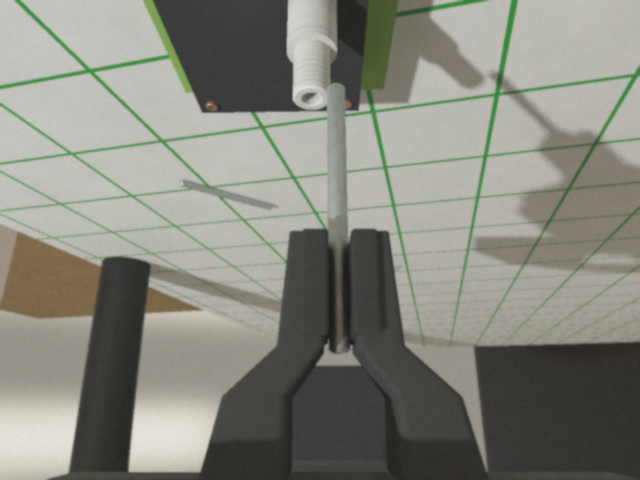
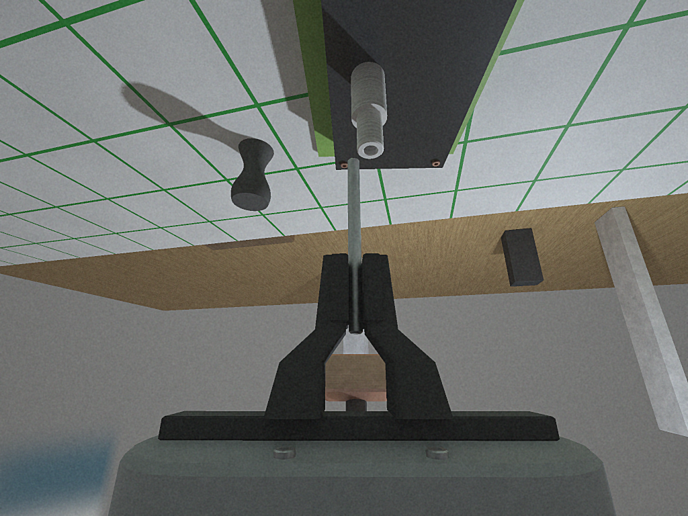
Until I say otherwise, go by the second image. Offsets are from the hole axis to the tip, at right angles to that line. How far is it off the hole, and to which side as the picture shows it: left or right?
6.7 mm to the left
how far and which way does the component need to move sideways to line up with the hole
6.7 mm right
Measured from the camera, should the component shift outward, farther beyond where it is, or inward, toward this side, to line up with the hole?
Inward
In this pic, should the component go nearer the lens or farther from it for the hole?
Nearer
